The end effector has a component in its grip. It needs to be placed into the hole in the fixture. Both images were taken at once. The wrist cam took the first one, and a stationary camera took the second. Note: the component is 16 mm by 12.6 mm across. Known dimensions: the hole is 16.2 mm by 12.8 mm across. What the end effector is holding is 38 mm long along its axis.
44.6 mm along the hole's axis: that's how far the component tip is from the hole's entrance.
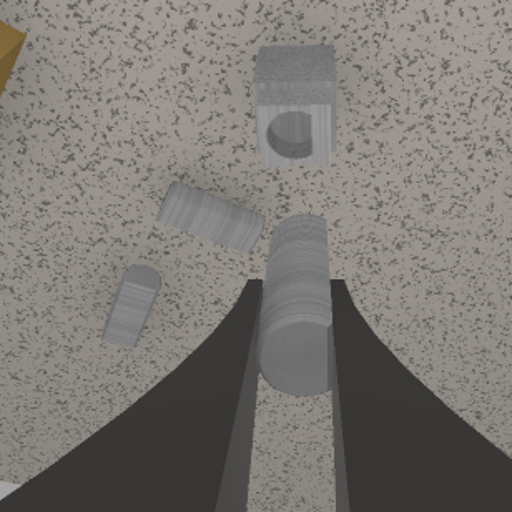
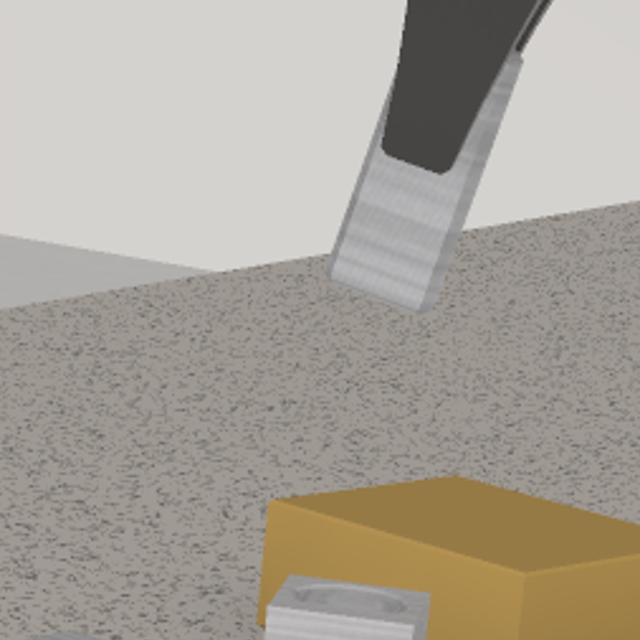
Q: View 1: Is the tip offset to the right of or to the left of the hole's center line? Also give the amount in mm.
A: 4 mm right
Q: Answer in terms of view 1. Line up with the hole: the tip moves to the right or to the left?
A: left
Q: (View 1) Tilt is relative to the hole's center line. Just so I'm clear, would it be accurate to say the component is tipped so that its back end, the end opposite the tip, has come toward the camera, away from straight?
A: Yes
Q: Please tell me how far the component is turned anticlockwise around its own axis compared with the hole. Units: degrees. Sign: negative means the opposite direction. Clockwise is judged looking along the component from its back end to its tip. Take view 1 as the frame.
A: -2
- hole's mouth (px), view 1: (294, 136)
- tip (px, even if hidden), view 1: (305, 244)
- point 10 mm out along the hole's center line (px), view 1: (293, 156)
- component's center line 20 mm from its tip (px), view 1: (304, 296)
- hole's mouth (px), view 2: (350, 599)
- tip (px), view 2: (377, 295)
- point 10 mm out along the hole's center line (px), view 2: (357, 531)
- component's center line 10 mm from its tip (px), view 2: (401, 227)
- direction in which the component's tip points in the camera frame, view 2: [-0.30, 0.91, 0.29]
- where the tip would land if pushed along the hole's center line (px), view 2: (345, 604)
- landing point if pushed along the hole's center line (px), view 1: (307, 137)
